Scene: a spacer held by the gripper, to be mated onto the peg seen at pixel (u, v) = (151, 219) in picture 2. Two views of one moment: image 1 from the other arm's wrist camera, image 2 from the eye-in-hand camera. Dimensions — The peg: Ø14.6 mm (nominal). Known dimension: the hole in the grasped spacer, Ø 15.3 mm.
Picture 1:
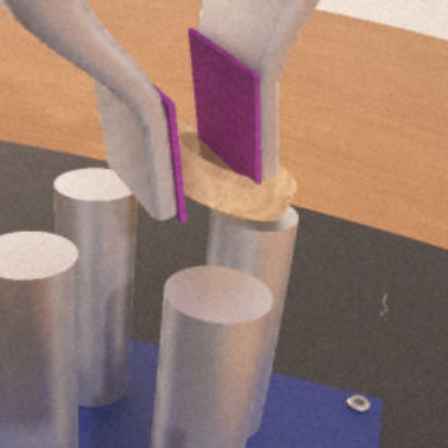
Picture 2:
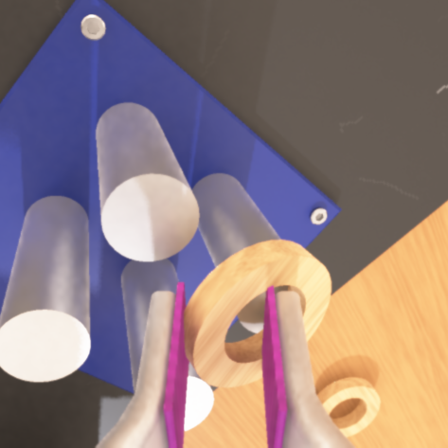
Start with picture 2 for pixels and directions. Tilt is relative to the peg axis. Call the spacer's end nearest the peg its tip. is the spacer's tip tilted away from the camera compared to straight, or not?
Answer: no
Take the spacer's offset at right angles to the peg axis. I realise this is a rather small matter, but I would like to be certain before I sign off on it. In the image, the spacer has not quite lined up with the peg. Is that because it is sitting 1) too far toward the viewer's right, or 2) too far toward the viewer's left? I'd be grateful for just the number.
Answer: 1
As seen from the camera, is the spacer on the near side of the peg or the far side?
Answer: far
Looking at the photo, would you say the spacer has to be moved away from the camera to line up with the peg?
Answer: No
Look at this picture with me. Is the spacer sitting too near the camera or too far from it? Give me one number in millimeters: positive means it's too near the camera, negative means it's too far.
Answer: -18.7 mm
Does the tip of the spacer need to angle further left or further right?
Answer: Further right
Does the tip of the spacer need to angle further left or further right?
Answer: Further right
